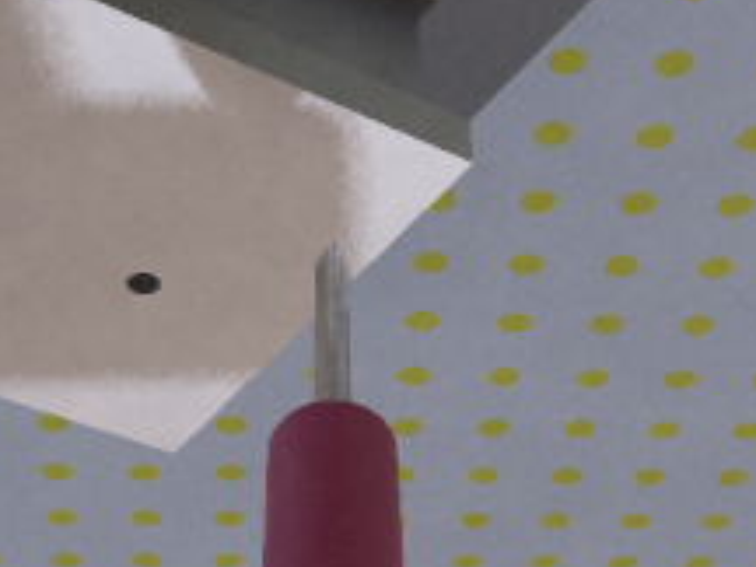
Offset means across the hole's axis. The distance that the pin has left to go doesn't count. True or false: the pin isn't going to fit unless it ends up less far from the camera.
False
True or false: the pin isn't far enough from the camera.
True
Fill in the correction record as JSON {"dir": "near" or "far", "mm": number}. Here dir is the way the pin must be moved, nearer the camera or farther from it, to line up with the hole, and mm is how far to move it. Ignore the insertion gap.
{"dir": "far", "mm": 15}
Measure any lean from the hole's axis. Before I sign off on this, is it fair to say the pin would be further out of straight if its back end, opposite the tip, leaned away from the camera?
No
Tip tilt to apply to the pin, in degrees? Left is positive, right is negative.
+2°
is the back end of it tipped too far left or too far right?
left
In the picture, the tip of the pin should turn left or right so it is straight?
left
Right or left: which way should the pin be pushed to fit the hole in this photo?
It should be pushed to the left.
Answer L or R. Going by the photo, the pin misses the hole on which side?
R
